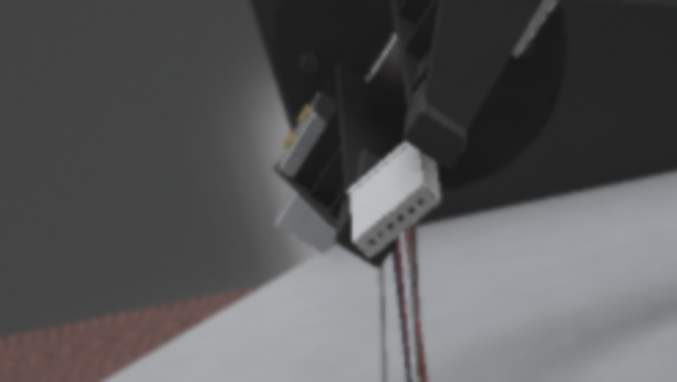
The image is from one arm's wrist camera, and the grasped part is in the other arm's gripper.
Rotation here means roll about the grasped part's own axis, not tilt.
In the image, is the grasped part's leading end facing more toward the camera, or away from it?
Toward

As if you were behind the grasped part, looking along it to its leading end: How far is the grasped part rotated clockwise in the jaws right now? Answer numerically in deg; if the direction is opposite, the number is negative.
-15.4
